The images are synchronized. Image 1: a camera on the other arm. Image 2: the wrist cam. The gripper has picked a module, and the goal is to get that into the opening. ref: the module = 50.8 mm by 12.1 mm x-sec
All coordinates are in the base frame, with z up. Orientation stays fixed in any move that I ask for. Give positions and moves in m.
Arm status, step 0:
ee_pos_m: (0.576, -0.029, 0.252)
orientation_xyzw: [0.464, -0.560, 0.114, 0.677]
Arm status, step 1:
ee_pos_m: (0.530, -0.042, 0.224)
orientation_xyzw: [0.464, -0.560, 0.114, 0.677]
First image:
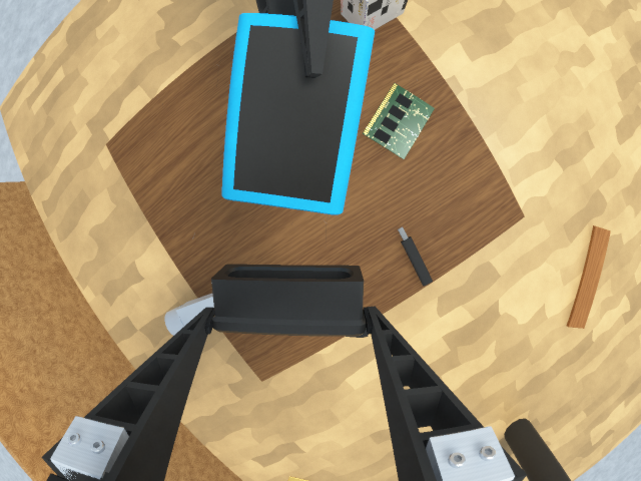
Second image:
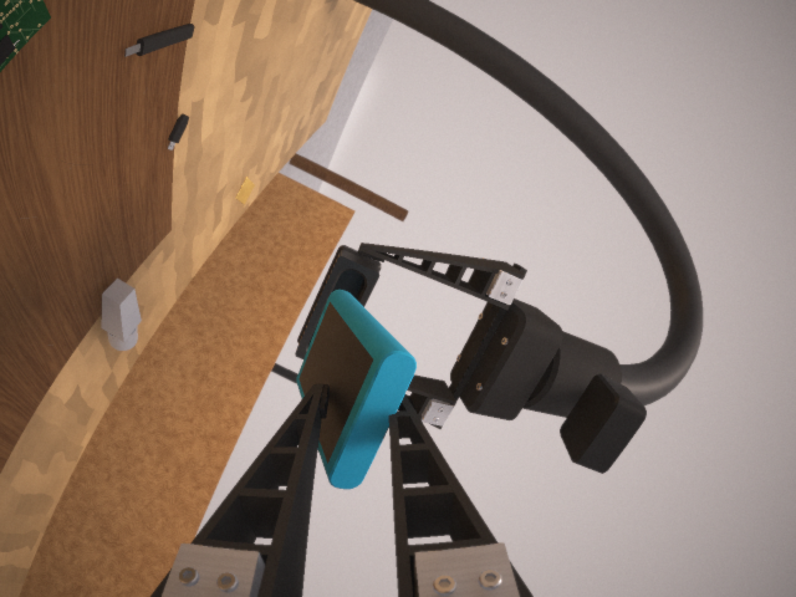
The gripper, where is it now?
(0.530, -0.042, 0.224)
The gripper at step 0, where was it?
(0.576, -0.029, 0.252)
